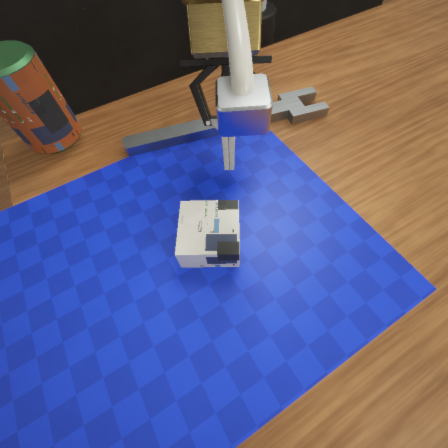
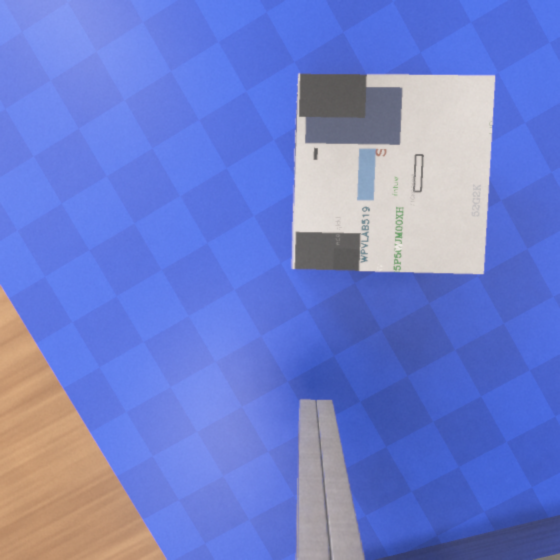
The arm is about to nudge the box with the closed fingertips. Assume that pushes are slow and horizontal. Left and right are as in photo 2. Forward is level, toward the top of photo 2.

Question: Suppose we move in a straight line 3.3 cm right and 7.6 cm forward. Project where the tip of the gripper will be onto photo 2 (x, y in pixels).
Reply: (412, 207)

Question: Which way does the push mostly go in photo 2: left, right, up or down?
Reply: up

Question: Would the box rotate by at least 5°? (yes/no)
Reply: yes
